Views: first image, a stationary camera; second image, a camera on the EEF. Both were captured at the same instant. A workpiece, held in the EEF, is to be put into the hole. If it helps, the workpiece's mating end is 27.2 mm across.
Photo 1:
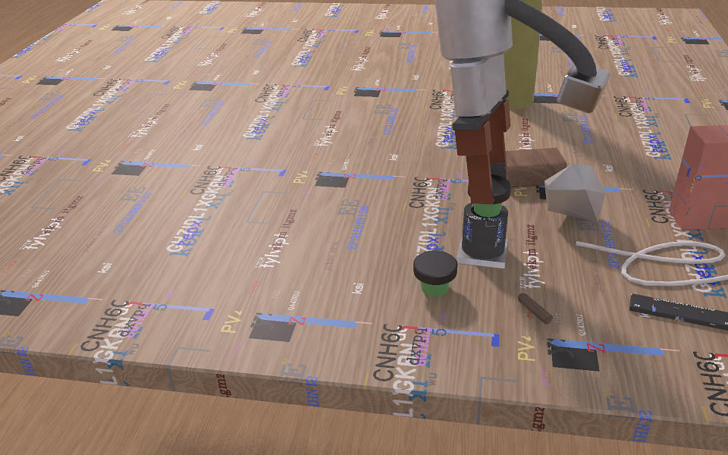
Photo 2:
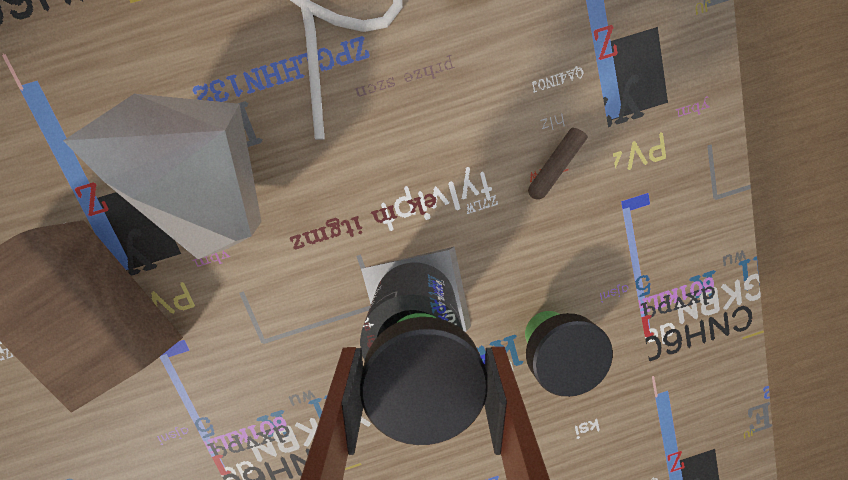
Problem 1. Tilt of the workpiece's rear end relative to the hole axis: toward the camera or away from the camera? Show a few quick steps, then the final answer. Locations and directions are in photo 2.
Leading end at [419, 343]
20 mm back along its center line: [423, 375]
If it were straight, that would be at [418, 377]
The difference has a component of 1.8 px toward the camera
At about 2.81 px/mm, that's 1.8 / 2.81 = 0.6 mm
Its rear end leans asin(0.6 / 20) = 2° that way, so its leading end points away from the camera
Answer: toward
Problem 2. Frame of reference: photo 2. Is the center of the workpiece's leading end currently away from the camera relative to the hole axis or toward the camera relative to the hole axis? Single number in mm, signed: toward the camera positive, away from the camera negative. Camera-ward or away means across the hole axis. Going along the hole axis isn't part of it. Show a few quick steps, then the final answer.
Photo 2: leading end at [419, 343], hole at [412, 343]
Photo 1: leading end at [487, 210], hole at [486, 210]
Let g be the gap along the axis, d the offset away from photo 2's camera, and s the offset to the right in photo 2
s ≈ 2.6 mm
In photo 2 it looks -0.4 mm out along the axis: 0.51 g + 0.86 d - 0.02 s = -0.4
In photo 1 it looks 0.6 mm out along the axis: 0.88 g + 0.14 d - 0.44 s = 0.6
Solving: g = 2.3 mm, d = -1.7 mm
Answer: 1.7
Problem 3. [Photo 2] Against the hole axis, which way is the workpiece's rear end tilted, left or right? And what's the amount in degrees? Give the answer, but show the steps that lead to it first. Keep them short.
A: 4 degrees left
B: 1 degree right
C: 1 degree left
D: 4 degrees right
Leading end at [419, 343]
20 mm back along its center line: [423, 375]
If it were straight, that would be at [418, 377]
The difference has a component of 4.3 px right
At about 3.17 px/mm, that's 4.3 / 3.17 = 1.4 mm
Its rear end leans asin(1.4 / 20) = 4° that way, so its leading end points left
Answer: D
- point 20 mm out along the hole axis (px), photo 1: [487, 191]
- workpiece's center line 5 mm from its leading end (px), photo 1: [487, 205]
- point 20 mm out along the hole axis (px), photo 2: [410, 377]
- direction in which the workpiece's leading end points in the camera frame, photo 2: [-0.06, -0.17, 0.98]
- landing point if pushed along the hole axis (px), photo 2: [419, 339]
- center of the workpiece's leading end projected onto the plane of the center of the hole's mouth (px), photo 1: [486, 212]
